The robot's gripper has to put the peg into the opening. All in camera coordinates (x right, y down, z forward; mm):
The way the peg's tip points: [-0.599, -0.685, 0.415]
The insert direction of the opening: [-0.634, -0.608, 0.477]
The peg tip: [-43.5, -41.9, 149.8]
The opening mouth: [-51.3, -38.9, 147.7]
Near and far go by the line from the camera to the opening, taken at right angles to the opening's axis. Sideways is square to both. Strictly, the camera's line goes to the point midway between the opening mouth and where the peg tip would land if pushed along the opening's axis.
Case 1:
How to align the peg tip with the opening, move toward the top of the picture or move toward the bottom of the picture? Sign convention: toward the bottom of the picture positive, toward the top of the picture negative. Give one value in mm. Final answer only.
7.6
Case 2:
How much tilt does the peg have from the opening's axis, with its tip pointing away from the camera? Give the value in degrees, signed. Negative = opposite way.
-4
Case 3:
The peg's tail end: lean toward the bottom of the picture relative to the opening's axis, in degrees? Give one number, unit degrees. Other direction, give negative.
4
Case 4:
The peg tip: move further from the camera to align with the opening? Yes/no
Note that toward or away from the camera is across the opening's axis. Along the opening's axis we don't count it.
No
